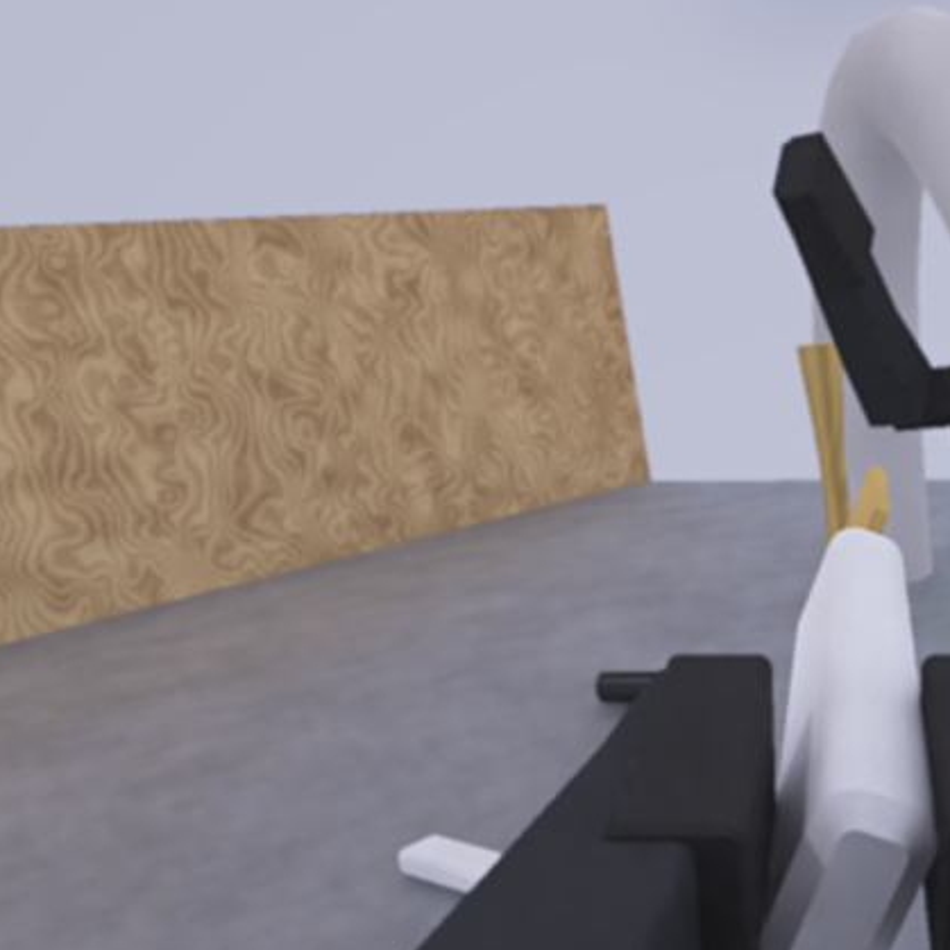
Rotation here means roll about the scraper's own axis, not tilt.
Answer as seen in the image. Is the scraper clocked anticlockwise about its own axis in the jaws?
No

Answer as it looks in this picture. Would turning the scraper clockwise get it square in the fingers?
No

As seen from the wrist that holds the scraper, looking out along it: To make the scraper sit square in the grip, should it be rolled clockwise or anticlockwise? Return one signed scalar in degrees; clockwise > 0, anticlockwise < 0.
-21

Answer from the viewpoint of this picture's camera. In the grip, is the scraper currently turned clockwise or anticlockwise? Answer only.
Clockwise
